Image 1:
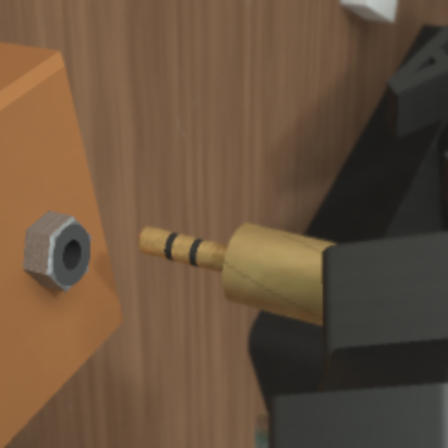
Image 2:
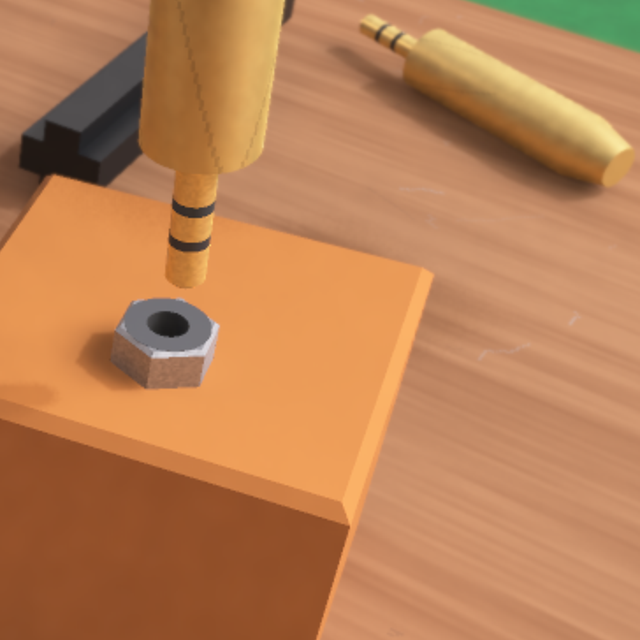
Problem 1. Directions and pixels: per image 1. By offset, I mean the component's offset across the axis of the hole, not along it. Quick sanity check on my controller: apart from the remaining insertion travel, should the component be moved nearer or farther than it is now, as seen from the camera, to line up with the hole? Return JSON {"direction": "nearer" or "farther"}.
{"direction": "nearer"}
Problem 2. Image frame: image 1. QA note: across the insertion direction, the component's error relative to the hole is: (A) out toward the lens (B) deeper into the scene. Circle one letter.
B
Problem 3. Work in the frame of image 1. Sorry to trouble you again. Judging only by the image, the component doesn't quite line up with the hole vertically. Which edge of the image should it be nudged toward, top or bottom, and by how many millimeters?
Bottom, 4 mm
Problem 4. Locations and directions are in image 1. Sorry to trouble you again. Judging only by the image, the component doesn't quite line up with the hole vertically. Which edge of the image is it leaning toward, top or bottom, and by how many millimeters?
Top, 4 mm
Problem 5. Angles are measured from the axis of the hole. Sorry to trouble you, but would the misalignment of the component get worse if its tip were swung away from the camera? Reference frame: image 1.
No
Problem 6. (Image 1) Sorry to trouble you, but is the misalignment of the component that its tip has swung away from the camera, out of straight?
No
